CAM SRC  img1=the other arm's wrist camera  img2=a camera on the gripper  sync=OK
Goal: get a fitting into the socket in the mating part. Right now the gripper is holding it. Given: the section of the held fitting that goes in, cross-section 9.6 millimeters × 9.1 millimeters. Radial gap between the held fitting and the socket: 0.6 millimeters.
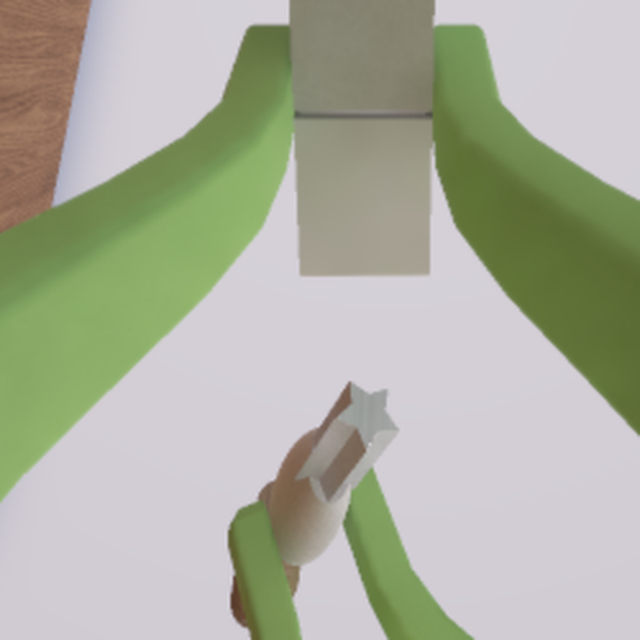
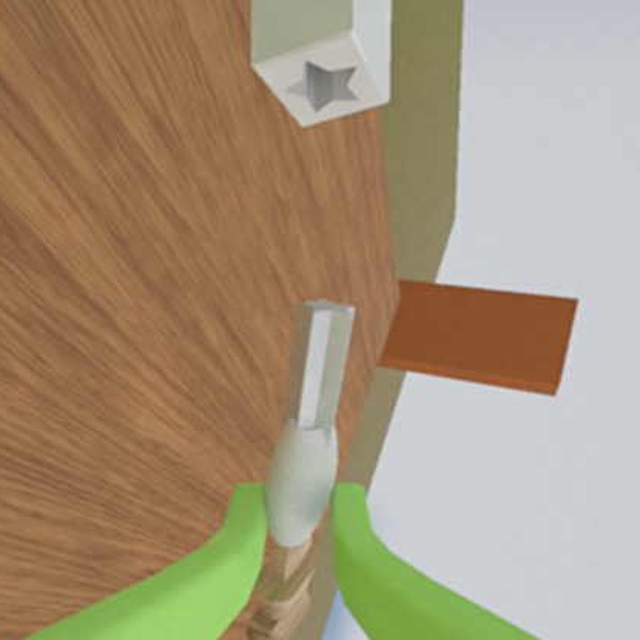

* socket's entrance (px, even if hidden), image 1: (366, 236)
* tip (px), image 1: (368, 412)
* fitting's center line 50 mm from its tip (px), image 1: (284, 530)
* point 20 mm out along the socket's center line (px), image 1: (367, 364)
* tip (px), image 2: (328, 306)
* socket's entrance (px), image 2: (323, 87)
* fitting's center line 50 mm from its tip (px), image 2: (290, 549)
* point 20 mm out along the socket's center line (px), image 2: (322, 227)
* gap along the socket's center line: 31.1 mm
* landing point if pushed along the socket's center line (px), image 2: (330, 98)
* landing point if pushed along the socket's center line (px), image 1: (366, 223)

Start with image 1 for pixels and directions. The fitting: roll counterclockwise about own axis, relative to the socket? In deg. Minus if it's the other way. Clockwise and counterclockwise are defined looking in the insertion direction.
-1

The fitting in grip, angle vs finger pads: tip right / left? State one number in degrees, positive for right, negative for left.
8

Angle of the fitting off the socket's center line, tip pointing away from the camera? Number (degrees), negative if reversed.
-22

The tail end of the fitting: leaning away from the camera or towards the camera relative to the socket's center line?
away

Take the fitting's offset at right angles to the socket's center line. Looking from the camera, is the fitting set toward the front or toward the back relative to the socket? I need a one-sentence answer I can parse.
It is set toward the back.

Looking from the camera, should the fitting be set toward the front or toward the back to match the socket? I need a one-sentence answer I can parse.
It should be set toward the front.

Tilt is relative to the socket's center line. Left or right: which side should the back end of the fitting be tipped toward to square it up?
Right

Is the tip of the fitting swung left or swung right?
It's swung right.

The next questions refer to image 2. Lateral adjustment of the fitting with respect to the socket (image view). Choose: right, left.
Left
